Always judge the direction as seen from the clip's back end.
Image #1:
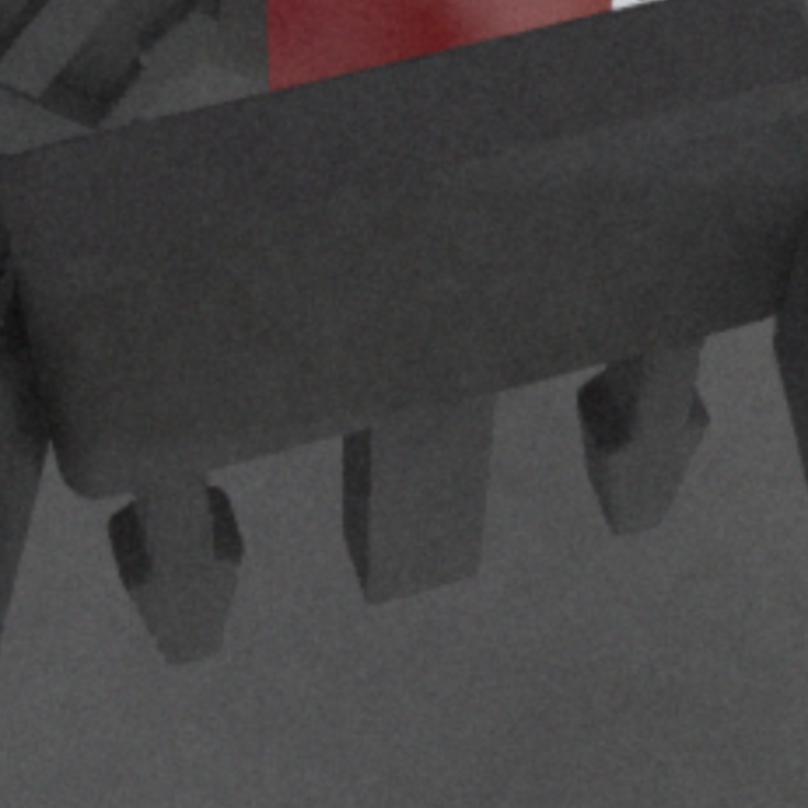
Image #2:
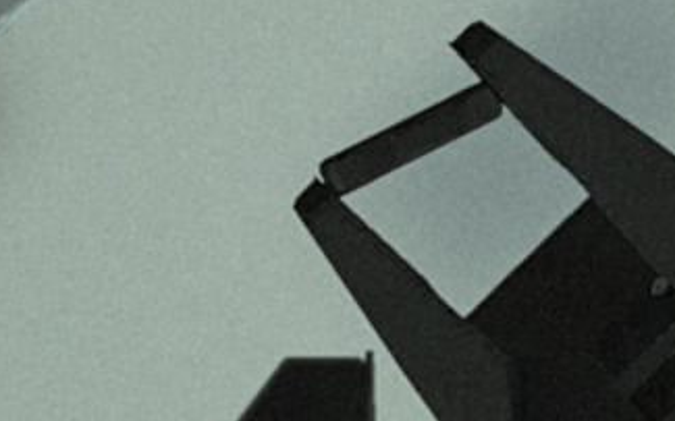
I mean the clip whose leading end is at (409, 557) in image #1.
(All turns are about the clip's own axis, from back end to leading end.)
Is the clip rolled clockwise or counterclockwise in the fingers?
Counterclockwise
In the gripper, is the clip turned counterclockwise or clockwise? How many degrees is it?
18° counterclockwise
